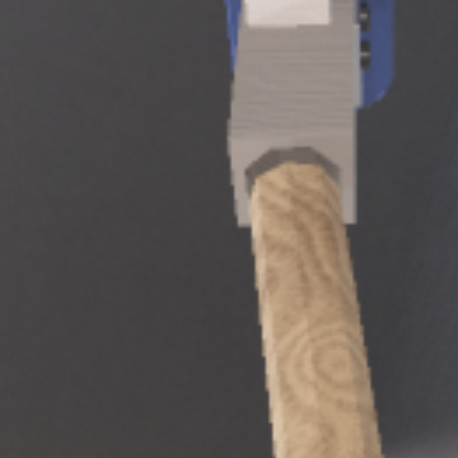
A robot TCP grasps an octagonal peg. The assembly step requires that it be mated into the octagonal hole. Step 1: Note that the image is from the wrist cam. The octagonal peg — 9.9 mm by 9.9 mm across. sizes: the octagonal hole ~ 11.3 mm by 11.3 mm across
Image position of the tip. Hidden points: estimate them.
x=293, y=191

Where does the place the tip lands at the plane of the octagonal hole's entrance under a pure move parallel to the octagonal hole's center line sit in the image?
x=294, y=173

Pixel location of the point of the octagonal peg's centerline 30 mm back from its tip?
x=319, y=389

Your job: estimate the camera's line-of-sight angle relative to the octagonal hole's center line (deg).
44 deg

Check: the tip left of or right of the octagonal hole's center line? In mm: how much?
0.0 mm

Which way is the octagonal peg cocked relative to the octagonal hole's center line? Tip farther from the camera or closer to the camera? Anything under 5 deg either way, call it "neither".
neither

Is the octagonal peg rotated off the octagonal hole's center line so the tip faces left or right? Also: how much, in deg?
left, 7 deg

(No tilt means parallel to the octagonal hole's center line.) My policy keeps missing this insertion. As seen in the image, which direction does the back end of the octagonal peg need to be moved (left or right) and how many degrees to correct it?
Left, 7 degrees

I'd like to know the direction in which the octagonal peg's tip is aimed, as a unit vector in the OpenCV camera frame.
[-0.13, -0.84, 0.53]

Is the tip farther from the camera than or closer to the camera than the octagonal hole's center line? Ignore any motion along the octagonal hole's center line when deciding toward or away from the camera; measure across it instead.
closer

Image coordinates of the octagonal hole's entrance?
x=293, y=182
